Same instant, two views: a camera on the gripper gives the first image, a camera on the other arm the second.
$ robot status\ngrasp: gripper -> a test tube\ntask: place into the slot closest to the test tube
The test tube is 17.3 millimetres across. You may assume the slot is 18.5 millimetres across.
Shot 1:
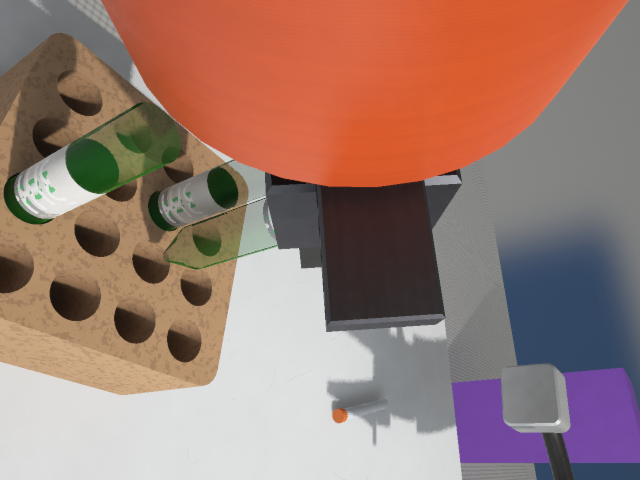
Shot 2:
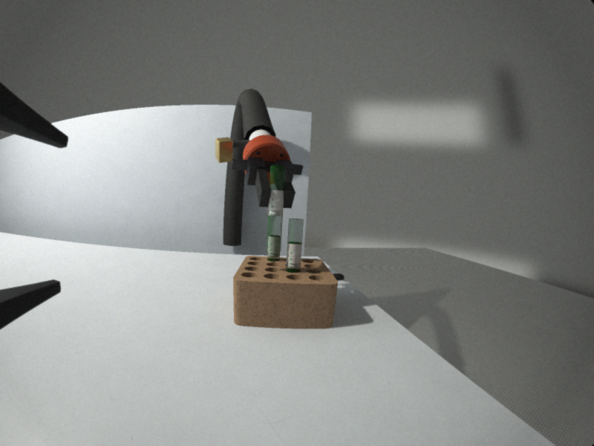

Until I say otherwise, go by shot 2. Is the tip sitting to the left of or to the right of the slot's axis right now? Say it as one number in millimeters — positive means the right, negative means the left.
0.3

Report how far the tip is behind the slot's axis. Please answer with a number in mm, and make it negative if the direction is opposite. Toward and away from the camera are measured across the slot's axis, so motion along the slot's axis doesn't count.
-0.3

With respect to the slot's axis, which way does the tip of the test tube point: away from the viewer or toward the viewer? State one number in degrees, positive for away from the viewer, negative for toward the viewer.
0.1
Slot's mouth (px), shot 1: (151, 261)
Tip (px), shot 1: (167, 256)
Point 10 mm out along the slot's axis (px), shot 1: (168, 256)
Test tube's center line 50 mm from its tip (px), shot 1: (263, 224)
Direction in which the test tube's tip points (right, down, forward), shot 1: [-0.83, 0.24, 0.51]
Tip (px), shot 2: (273, 262)
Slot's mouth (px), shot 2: (272, 269)
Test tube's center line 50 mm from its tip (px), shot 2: (275, 221)
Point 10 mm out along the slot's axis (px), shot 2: (272, 261)
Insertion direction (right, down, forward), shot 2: [-0.06, 0.99, 0.09]
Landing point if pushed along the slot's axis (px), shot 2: (272, 269)
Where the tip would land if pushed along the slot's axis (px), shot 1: (152, 261)
